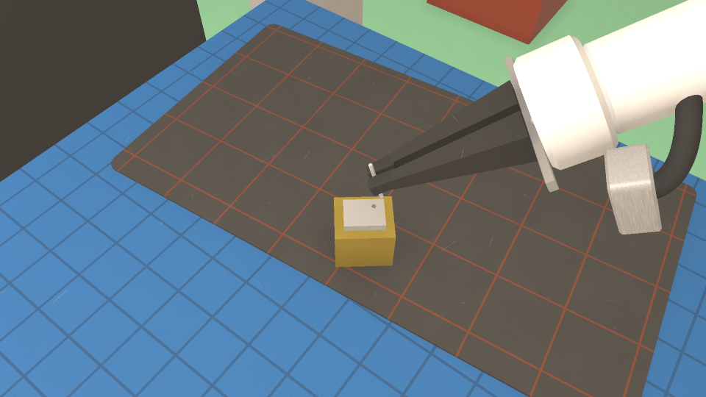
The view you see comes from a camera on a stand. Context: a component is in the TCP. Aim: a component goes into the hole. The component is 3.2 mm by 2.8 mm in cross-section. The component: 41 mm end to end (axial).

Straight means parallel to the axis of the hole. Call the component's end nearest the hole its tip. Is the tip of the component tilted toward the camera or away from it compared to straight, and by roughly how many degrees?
Away from the camera, 3°
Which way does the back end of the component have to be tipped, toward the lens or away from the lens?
Away from the lens
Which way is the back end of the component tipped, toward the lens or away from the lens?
Toward the lens
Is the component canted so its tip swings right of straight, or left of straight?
Right
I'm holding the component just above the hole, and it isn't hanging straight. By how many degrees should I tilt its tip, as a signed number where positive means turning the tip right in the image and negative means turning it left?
-14°
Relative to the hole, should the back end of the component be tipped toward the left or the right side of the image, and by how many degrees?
Toward the right side, 14 degrees
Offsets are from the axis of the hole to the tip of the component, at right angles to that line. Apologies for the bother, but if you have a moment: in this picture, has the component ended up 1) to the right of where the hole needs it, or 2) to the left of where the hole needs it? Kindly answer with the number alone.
1
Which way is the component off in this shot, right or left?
It's off to the right.
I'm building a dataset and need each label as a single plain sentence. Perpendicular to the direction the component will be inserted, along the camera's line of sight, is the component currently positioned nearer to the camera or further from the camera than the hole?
It is positioned further from the camera.
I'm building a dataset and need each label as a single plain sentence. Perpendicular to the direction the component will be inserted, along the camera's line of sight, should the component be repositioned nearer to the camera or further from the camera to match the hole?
It should be repositioned nearer to the camera.
